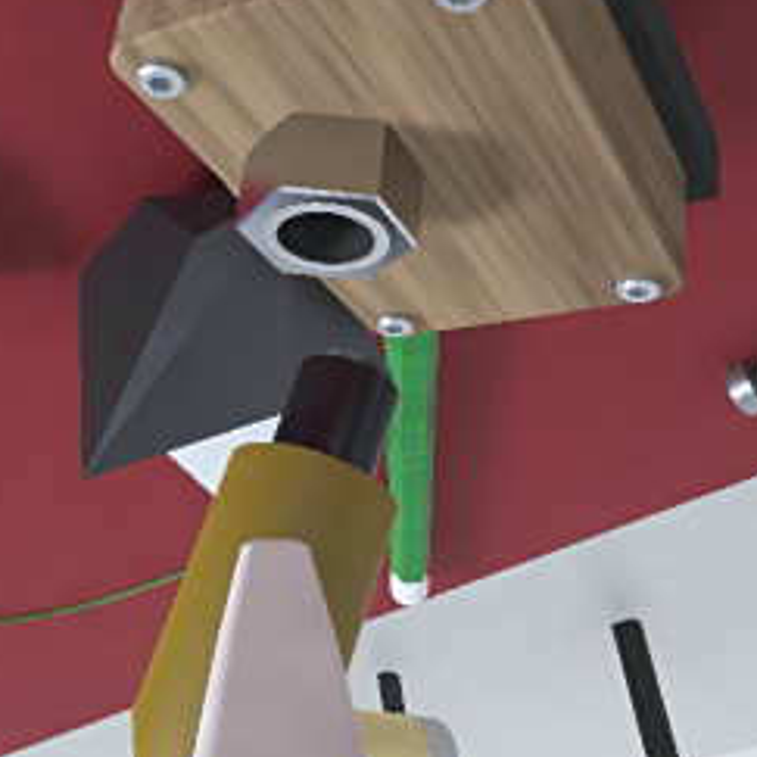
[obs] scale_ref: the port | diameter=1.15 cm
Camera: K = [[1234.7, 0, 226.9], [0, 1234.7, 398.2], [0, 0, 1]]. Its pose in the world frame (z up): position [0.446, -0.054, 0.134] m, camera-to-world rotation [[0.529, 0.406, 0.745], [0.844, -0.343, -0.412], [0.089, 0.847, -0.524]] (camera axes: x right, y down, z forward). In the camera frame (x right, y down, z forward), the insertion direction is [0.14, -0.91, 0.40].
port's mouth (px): x=325, y=238
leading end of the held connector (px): x=354, y=369
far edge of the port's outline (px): x=323, y=263
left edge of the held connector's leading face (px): x=319, y=358
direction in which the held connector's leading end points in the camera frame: [0.34, -0.86, 0.38]
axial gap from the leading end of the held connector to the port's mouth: 17.1 mm
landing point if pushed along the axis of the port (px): x=369, y=233
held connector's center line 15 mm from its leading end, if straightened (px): x=339, y=500
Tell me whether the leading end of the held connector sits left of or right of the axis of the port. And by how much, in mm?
right, 4.8 mm
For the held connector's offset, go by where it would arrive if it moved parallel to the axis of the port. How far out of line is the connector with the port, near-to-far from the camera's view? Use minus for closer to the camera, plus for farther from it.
-2.1 mm
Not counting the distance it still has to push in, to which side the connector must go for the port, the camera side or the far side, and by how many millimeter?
To the far side, 2.1 mm.
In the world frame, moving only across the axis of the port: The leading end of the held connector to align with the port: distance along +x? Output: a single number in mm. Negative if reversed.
-0.6
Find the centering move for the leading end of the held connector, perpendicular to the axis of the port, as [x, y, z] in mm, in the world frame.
[-0.6, -5.1, -1.4]
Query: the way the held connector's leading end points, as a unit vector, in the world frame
[0.12, 0.42, -0.90]
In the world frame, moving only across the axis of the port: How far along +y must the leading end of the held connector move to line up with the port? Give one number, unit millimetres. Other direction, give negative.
-5.1
